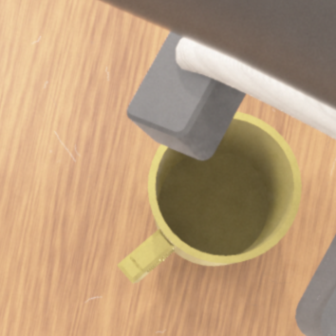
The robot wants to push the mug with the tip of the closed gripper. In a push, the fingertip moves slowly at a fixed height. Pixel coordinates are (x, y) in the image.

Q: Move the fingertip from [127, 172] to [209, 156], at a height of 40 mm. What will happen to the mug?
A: It slides, and turns clockwise by about 35° (seen from above).
